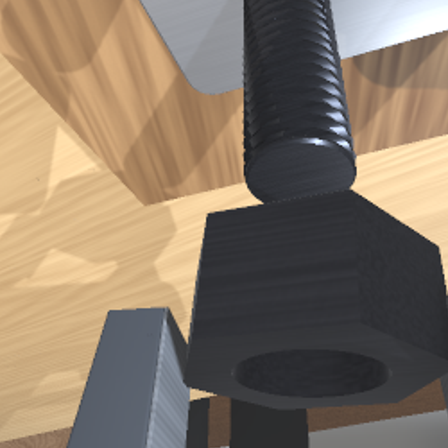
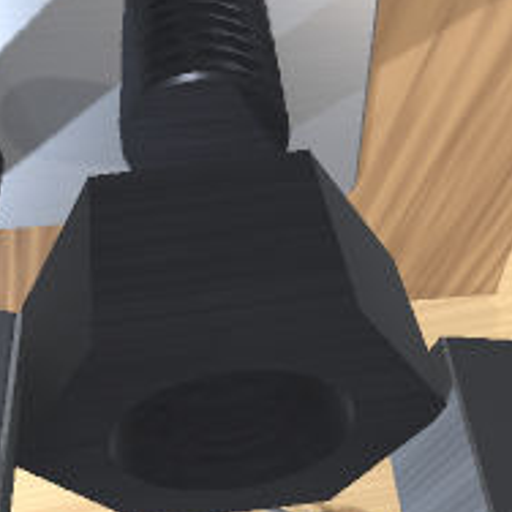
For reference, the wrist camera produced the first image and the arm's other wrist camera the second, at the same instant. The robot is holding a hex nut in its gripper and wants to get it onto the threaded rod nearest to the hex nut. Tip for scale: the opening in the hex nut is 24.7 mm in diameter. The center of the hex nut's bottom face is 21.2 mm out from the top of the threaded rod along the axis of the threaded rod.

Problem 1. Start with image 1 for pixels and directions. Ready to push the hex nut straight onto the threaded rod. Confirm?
Not yet. Tilt the hex nut's tail end 3.8° right, pivoting on its leading end. Shift the hex nut 2.9 mm to the far side. Then slide it straight on.
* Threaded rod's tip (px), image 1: x=301, y=180
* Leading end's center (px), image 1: x=309, y=262
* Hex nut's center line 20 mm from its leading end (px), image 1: x=310, y=374
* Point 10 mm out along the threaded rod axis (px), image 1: x=304, y=219
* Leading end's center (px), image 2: x=208, y=280
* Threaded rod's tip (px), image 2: x=205, y=145
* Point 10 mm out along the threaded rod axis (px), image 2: x=209, y=196
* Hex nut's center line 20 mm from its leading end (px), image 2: x=232, y=433
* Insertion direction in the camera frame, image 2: [-0.04, -0.72, 0.69]
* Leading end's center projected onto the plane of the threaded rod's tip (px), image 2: x=200, y=161
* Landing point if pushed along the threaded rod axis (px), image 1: x=301, y=170
